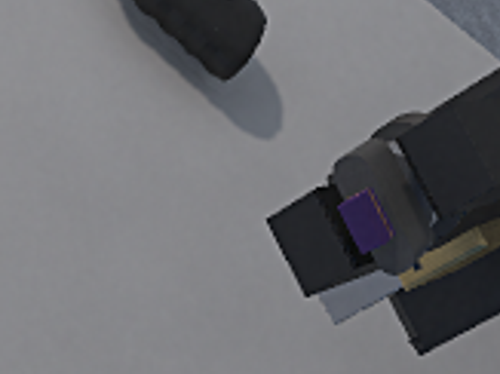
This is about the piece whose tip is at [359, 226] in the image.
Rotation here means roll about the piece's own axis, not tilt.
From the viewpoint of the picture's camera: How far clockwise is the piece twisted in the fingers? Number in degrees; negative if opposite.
+5.8
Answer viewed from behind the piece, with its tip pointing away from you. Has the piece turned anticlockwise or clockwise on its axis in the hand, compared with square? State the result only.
anticlockwise
